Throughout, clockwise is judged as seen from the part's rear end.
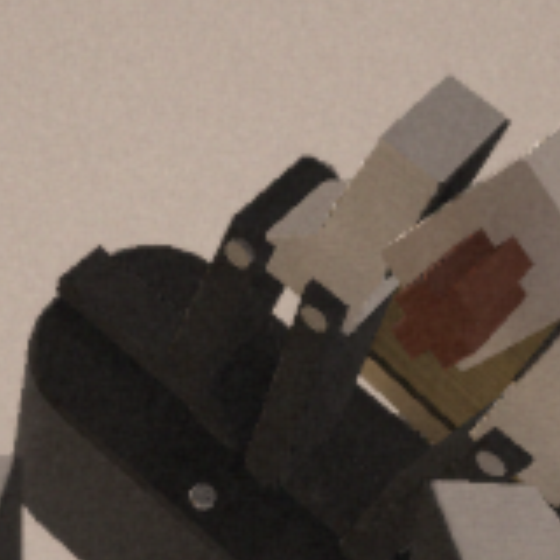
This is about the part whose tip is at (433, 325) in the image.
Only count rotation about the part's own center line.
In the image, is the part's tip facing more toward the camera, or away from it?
toward

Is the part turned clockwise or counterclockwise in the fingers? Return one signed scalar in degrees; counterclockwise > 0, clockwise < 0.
19

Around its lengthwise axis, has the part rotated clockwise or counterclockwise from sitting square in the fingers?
counterclockwise
